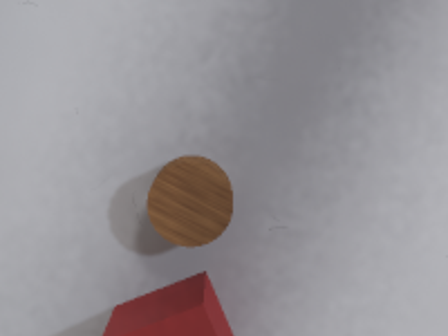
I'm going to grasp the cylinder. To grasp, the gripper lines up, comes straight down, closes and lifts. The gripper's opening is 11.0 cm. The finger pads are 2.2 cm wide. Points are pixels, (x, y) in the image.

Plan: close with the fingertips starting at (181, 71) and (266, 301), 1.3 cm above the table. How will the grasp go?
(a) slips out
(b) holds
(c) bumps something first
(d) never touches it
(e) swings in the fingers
b
